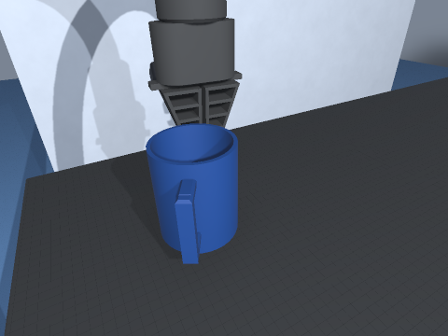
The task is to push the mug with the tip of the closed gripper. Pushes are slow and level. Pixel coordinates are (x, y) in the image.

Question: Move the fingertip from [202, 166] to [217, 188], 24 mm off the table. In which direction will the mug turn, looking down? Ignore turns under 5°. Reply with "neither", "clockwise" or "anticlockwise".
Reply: clockwise
